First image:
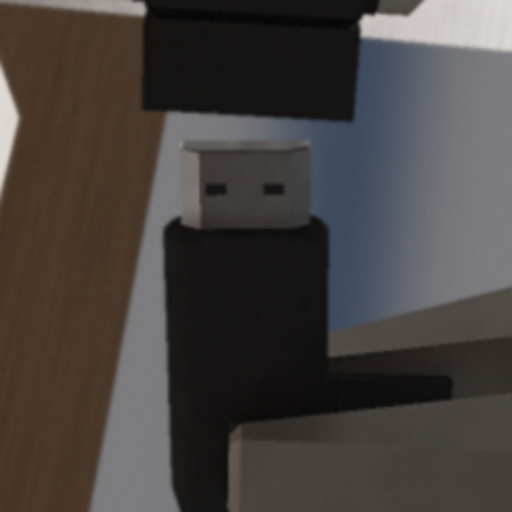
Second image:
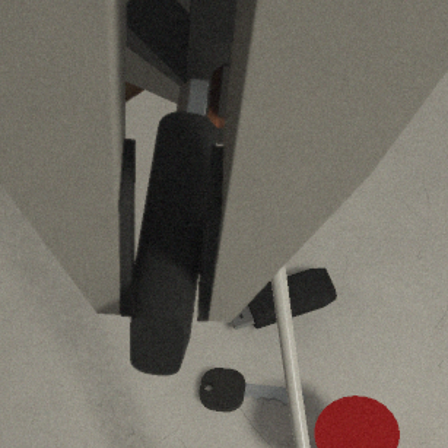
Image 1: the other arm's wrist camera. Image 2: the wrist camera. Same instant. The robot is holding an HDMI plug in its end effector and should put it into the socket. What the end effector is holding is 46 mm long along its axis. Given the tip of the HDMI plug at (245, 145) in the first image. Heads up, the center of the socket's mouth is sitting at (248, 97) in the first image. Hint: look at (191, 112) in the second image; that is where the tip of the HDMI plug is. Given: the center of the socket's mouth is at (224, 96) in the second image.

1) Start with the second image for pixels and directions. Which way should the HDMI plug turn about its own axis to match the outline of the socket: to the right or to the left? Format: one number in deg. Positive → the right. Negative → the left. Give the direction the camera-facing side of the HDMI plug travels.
0
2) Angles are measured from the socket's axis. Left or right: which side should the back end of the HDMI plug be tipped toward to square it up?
Right
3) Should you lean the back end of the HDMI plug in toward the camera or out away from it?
away
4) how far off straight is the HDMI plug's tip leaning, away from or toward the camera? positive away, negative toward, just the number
+4°
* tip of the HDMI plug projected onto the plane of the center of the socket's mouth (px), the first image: (246, 112)
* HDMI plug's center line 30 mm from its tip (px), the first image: (248, 398)
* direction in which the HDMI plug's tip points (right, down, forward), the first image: [0.00, -0.94, -0.35]
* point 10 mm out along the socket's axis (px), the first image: (244, 182)
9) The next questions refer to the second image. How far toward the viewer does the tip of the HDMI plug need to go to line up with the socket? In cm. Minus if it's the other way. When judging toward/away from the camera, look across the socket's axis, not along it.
-0.01
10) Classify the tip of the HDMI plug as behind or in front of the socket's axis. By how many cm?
in front, 0.01 cm
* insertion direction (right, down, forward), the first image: [0.06, -0.90, -0.42]
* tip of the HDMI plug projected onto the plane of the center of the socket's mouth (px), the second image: (192, 94)
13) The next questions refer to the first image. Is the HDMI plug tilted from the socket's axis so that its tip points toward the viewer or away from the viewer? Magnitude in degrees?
away, 4 degrees
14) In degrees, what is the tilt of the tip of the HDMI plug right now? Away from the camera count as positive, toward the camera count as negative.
+4°
